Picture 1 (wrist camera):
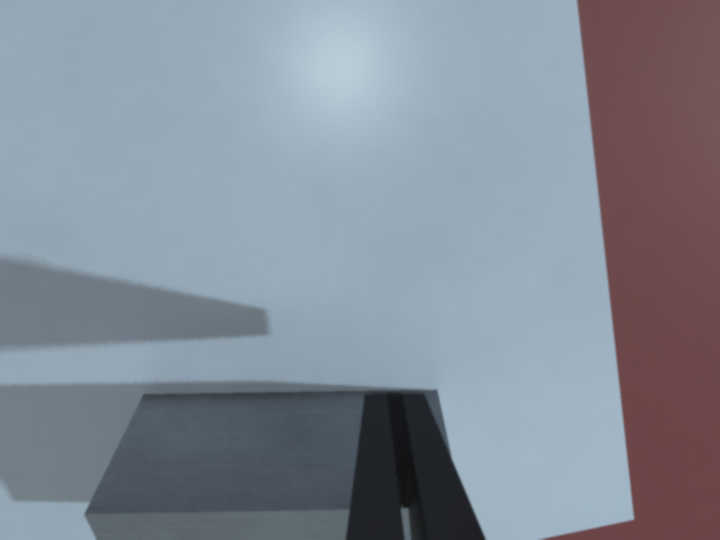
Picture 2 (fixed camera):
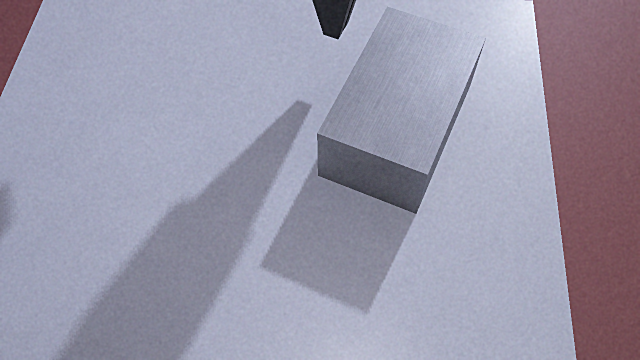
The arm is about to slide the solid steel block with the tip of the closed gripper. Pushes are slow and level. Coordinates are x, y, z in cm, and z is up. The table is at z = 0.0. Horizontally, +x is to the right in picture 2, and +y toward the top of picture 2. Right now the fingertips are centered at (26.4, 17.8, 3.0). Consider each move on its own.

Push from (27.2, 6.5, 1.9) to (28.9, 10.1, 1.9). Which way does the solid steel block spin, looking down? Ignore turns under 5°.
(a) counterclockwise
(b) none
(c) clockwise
b

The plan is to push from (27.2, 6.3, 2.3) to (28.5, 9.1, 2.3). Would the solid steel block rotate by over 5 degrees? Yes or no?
No

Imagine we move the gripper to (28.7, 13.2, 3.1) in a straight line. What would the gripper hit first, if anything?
The solid steel block

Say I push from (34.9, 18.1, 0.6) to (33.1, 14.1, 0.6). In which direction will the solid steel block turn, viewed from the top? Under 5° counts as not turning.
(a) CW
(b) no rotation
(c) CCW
a

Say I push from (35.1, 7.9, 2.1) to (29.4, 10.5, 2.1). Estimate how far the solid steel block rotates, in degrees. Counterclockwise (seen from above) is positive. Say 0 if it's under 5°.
-25

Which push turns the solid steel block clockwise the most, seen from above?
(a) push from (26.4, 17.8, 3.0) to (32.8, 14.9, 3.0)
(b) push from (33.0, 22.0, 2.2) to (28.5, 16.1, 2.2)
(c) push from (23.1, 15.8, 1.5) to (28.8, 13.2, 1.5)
(a)
